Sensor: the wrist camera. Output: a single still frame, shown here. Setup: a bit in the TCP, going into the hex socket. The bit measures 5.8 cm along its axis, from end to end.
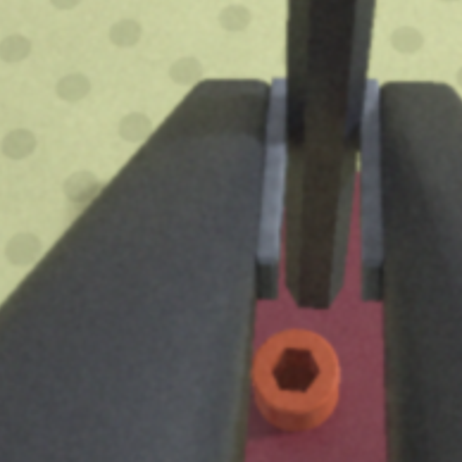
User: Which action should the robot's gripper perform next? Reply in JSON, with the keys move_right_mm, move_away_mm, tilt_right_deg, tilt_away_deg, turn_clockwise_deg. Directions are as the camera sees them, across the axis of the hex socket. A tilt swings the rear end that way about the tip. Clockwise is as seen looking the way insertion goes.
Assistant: {"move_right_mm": -2.7, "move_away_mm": 1.9, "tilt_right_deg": -2, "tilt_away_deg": 0, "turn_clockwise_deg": 5}
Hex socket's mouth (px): [295, 369]
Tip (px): [313, 286]
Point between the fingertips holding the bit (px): [324, 96]
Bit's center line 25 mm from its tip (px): [320, 175]
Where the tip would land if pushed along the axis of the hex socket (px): [316, 382]
